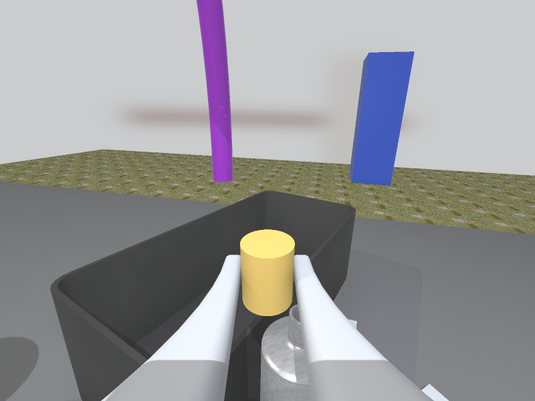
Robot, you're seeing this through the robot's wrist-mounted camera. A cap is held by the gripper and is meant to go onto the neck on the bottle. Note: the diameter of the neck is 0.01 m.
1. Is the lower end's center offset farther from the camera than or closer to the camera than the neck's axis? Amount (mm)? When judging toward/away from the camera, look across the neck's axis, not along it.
4 mm closer

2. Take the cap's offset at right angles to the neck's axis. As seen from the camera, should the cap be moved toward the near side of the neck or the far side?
far
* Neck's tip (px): (304, 313)
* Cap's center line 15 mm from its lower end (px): (267, 257)
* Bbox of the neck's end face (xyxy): [289, 303, 318, 324]
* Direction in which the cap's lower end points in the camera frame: [0.00, 0.93, 0.37]
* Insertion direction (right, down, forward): [-0.02, 0.95, 0.31]
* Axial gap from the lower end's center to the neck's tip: 8 mm
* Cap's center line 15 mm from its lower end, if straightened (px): (268, 256)
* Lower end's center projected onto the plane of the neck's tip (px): (266, 318)
